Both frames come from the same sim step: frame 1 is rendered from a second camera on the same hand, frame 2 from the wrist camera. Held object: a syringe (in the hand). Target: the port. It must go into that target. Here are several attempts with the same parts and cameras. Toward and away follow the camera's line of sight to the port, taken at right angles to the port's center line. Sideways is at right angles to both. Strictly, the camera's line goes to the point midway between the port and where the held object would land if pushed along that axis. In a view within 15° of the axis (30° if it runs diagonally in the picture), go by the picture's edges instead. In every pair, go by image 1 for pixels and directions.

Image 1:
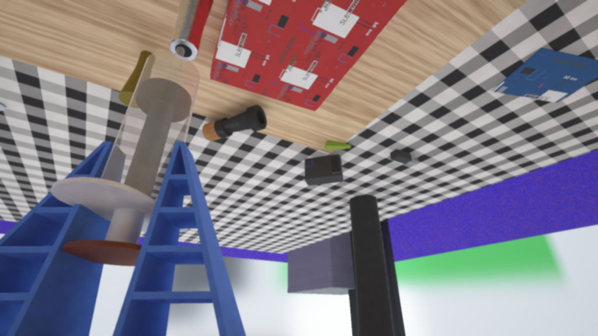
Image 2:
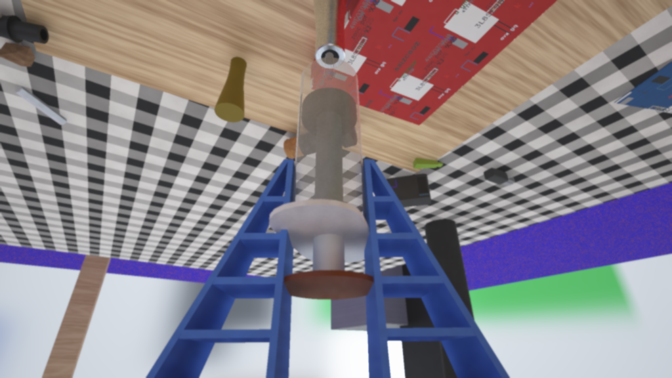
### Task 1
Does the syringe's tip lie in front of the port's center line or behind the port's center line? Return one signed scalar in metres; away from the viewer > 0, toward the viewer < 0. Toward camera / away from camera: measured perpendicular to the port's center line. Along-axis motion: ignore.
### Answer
-0.0018

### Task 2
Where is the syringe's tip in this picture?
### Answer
(180, 49)

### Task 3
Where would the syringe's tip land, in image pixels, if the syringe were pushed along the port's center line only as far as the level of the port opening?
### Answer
(181, 47)

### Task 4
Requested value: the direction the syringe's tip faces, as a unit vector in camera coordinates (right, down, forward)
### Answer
[-0.01, -0.86, 0.50]

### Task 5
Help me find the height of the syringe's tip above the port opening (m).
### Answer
0.0018 m

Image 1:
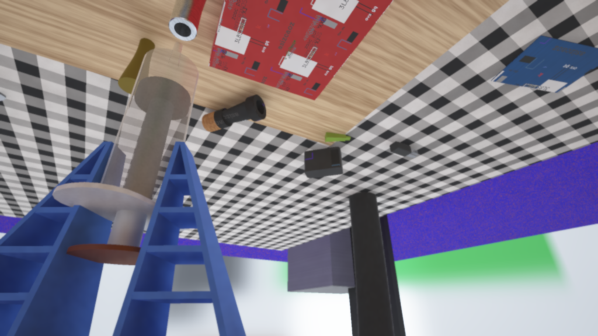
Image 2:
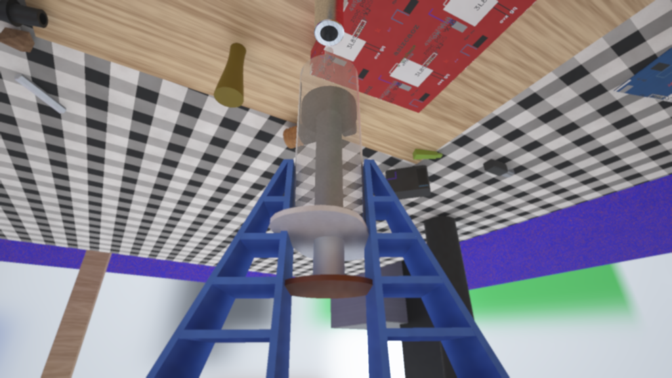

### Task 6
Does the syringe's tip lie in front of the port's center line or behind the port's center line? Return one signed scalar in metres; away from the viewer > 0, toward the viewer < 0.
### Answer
0.0000

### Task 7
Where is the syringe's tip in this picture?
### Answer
(178, 44)

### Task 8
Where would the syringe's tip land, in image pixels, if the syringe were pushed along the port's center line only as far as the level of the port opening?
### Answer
(182, 29)

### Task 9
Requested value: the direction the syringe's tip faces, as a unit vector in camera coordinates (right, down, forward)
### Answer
[-0.01, -0.89, 0.46]

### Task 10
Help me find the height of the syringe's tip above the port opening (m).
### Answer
0.0112 m

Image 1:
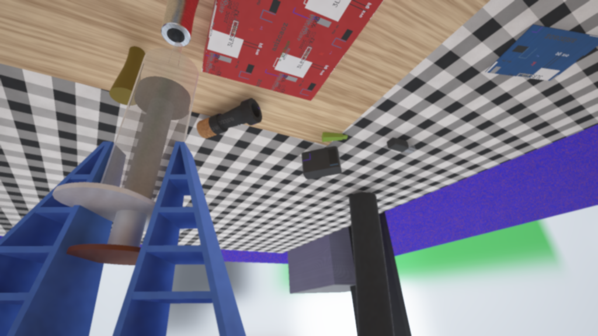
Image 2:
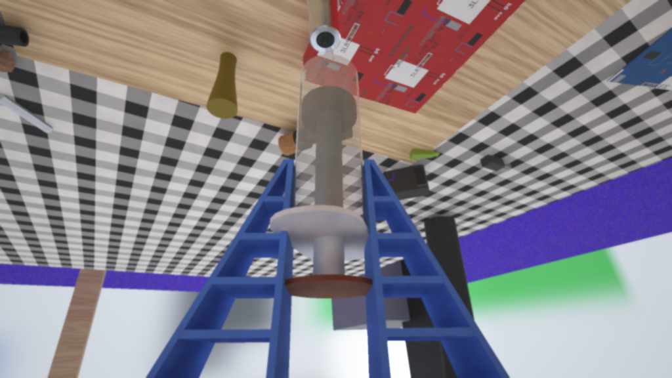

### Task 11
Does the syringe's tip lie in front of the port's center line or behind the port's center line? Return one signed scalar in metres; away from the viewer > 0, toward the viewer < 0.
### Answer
0.0009

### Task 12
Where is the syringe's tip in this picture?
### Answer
(178, 44)

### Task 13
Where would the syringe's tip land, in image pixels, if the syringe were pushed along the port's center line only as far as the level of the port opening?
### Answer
(179, 38)

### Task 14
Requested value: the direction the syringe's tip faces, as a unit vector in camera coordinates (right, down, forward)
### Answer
[-0.01, -0.89, 0.46]

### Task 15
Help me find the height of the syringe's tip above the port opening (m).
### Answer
0.0047 m

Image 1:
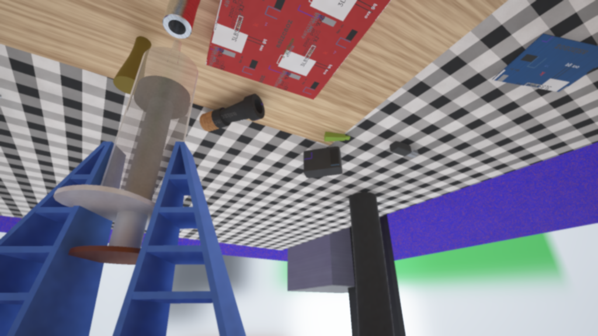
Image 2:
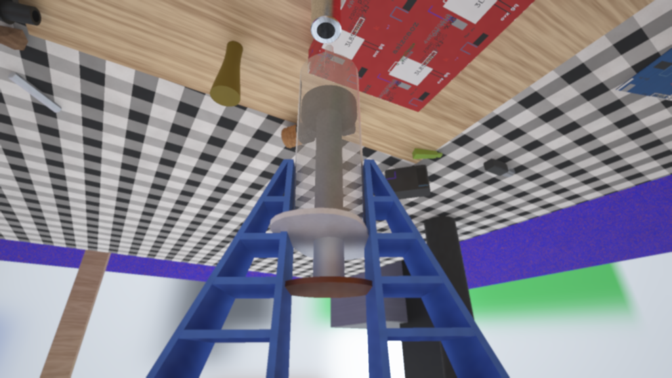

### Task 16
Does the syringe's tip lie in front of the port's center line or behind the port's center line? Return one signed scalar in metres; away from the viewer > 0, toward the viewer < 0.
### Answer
0.0006

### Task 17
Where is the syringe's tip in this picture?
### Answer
(177, 42)

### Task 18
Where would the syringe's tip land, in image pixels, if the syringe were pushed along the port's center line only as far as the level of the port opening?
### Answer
(181, 30)

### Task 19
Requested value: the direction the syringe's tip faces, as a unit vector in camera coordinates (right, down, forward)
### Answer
[-0.01, -0.90, 0.45]

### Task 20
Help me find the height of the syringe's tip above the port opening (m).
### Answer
0.0091 m

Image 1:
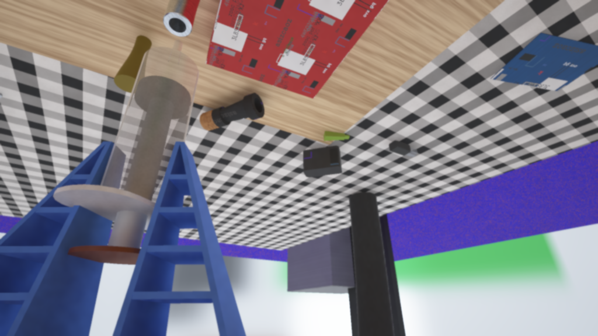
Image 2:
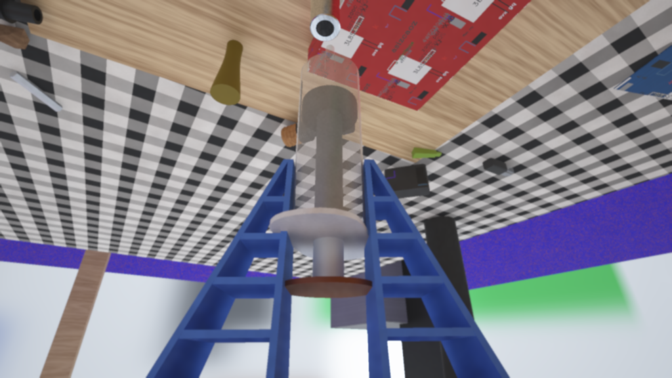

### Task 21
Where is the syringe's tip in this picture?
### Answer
(178, 42)

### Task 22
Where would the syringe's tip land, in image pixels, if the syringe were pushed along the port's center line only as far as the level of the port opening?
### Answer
(182, 27)

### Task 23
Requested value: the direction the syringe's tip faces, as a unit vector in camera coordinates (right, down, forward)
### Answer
[0.00, -0.89, 0.45]

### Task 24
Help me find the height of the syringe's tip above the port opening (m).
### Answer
0.0114 m

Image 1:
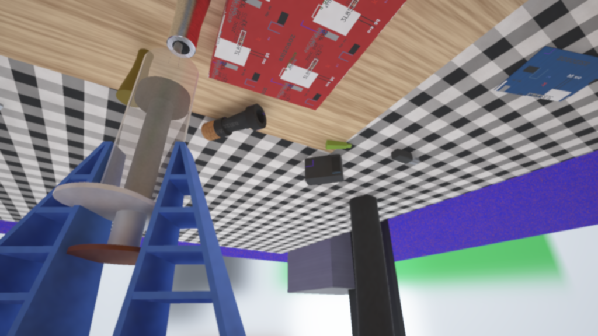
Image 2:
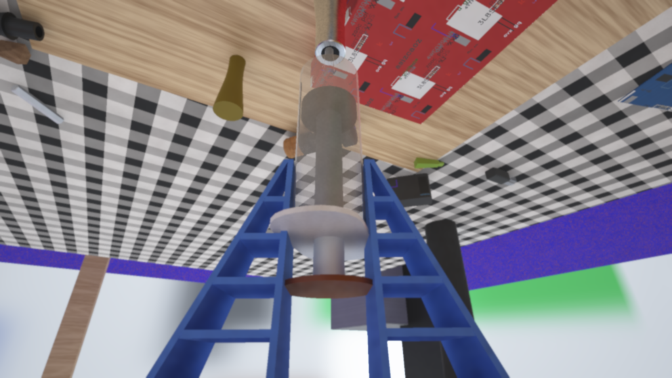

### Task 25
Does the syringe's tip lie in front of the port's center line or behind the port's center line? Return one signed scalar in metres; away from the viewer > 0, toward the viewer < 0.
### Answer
-0.0013

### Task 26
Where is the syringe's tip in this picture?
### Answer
(178, 44)

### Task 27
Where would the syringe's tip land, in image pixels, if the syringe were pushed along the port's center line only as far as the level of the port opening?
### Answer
(178, 44)

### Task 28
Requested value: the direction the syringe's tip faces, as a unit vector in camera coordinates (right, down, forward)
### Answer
[-0.01, -0.89, 0.46]

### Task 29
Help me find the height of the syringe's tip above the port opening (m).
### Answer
0.0002 m
